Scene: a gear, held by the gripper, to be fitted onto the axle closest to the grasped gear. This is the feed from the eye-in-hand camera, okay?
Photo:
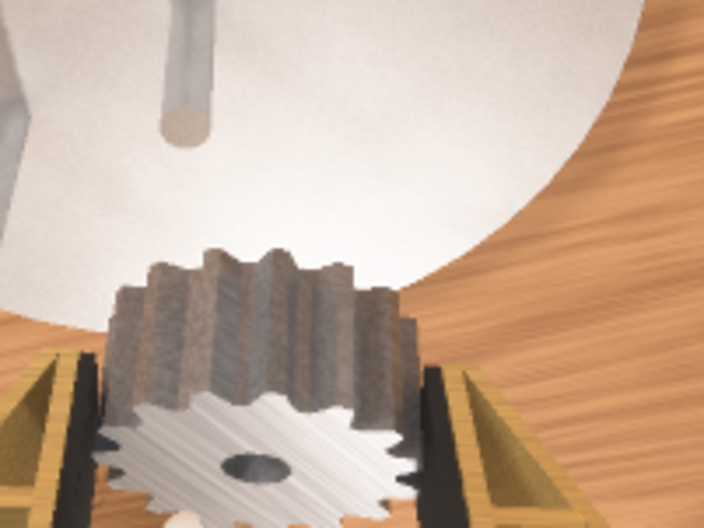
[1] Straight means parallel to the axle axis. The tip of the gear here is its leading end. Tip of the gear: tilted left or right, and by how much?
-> Right by 3°

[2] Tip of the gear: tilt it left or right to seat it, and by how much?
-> Left by 3°

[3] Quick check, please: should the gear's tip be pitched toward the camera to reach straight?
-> No

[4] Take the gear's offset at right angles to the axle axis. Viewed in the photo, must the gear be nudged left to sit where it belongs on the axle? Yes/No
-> Yes

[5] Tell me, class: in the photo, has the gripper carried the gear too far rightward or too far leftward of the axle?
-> It has carried it too far rightward.
